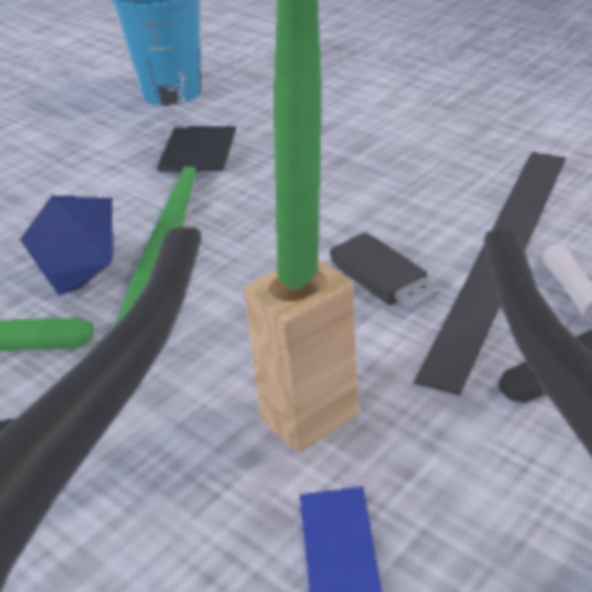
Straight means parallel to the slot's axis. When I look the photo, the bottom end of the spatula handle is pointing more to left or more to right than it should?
left
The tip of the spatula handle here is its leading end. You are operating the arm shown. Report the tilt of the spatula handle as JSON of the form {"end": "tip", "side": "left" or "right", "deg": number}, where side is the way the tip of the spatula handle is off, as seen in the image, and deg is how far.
{"end": "tip", "side": "left", "deg": 4}
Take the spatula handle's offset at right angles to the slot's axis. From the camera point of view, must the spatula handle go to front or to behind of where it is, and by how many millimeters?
To behind, 2.0 mm
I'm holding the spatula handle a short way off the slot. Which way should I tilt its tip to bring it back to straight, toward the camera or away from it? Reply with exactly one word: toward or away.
toward
